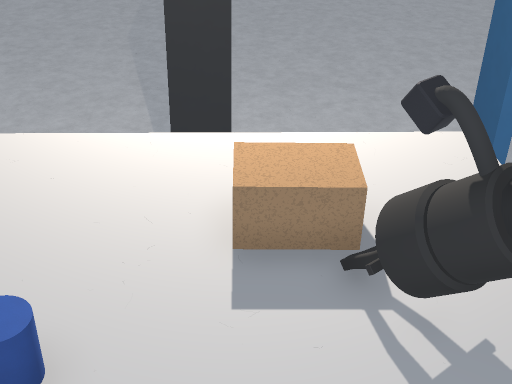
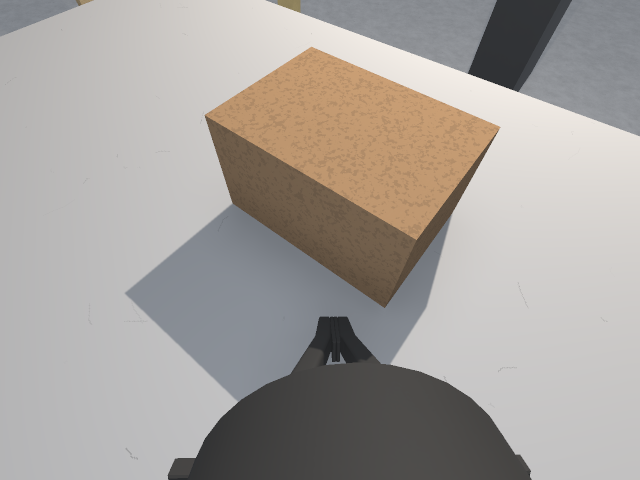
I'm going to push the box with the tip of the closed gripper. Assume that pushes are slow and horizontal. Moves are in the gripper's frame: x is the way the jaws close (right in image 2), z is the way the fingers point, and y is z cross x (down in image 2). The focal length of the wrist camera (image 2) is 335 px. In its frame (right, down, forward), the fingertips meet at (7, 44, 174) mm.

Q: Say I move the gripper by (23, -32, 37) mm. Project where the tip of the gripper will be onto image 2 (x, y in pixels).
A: (369, 245)

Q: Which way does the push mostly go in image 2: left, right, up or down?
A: up

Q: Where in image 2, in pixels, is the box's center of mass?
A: (346, 170)

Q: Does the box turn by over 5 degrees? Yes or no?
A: Yes
